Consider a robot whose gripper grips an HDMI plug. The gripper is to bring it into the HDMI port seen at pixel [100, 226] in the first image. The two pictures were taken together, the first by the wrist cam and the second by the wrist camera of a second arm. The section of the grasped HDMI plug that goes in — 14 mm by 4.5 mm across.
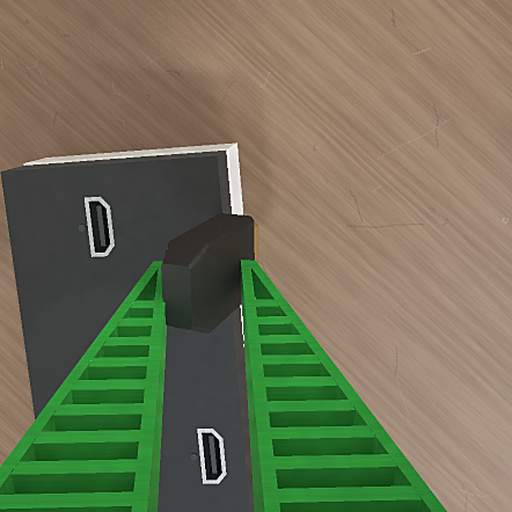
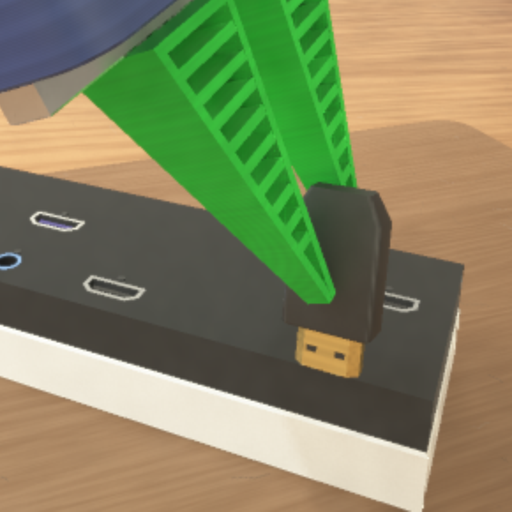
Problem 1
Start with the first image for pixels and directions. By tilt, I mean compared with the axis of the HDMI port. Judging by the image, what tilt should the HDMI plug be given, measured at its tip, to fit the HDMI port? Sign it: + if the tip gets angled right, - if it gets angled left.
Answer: -14°

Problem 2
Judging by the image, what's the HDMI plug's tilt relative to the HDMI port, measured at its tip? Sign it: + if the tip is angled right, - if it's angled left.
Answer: 14°

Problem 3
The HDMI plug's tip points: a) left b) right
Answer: b

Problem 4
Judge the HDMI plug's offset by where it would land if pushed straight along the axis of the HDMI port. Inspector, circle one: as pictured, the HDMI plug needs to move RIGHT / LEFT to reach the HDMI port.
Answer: Left

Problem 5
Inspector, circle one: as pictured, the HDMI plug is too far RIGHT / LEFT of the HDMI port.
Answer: Right

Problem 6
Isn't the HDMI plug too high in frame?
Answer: No

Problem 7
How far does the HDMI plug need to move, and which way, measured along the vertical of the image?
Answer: 1.2 mm toward the top

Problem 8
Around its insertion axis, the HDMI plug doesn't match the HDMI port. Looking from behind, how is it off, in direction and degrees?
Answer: Clockwise by 5°

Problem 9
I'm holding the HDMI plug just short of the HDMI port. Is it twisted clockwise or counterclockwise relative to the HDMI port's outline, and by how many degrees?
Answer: Clockwise, 5 degrees.

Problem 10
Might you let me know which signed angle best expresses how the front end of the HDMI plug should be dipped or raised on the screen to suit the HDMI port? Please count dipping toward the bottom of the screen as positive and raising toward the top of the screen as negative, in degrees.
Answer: +3°
